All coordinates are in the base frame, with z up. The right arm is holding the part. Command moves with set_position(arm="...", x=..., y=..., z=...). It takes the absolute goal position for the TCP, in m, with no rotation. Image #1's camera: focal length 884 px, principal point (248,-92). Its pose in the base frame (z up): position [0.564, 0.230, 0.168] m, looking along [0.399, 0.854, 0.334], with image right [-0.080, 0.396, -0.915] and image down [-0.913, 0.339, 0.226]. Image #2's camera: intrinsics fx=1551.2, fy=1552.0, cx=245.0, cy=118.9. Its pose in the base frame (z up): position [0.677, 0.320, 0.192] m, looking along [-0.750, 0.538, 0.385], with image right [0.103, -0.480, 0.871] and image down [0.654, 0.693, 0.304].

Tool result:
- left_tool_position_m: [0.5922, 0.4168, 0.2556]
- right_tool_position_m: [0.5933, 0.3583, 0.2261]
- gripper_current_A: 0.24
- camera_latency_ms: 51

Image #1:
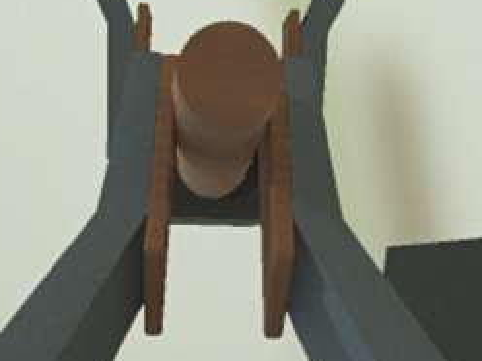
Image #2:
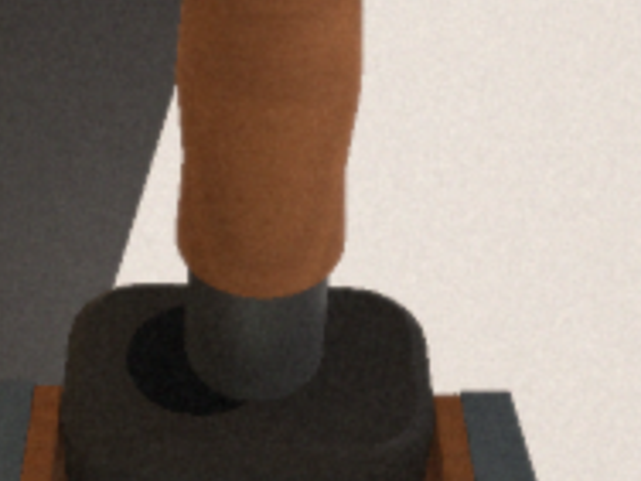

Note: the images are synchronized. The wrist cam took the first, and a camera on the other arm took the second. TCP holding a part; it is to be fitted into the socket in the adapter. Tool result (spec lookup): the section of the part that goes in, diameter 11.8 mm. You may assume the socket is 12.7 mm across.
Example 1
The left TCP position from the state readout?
[0.5922, 0.4168, 0.2556]
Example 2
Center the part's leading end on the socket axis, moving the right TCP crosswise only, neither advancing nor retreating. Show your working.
Now at [0.5933, 0.3583, 0.2261]
Move by [0.0003, 0.0022, -0.0042]
x: 0.5933 + 0.0003 = 0.5936
y: 0.3583 + 0.0022 = 0.3605
z: 0.2261 - 0.0042 = 0.2219
Final answer: set_position(arm="right", x=0.5936, y=0.3605, z=0.2219)
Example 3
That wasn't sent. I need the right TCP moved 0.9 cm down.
set_position(arm="right", x=0.5933, y=0.3583, z=0.2171)
